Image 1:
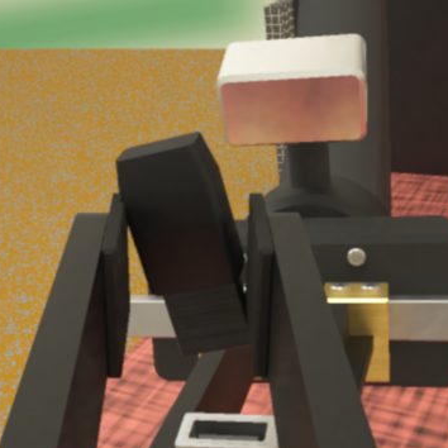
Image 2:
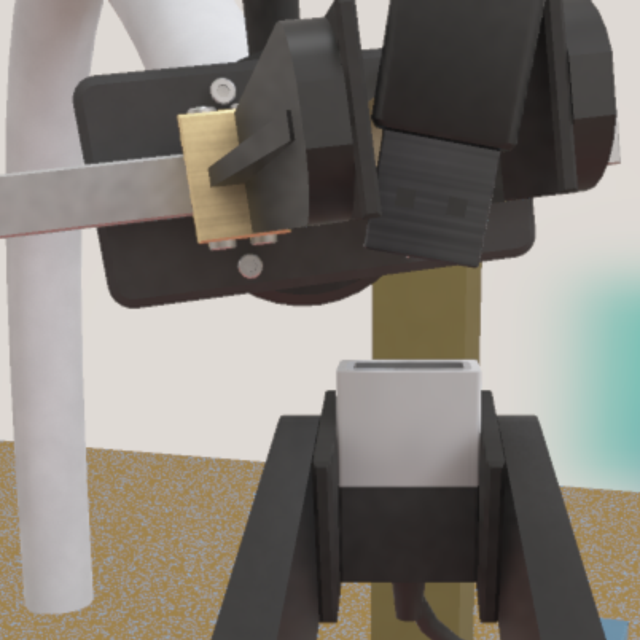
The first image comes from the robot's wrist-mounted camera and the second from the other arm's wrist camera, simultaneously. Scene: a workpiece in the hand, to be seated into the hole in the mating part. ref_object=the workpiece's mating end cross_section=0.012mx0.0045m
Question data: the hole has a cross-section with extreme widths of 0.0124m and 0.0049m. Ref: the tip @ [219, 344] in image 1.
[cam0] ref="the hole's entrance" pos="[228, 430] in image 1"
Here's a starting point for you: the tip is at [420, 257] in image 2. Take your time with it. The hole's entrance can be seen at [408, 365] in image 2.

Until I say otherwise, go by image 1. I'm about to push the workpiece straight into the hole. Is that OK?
No. Swing the workpiece's rear end 10° to the right and 3° nearer to the camera, pivoting on its tip. Shift the workpiece 6 mm nearer to the camera. Then guide it straight in.
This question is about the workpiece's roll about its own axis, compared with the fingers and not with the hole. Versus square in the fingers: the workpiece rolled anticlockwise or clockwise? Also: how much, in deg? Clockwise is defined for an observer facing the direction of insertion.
11° clockwise
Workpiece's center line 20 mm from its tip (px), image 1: [185, 233]
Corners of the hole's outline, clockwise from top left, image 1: [193, 419], [268, 422], [264, 441], [187, 438]
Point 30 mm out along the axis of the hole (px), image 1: [208, 263]
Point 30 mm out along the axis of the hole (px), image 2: [408, 85]
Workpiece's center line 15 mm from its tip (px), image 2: [446, 108]
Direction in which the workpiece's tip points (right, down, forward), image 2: [-0.17, 0.95, 0.26]
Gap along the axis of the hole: 12 mm
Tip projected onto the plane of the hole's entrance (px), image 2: [420, 374]
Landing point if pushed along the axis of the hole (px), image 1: [227, 407]
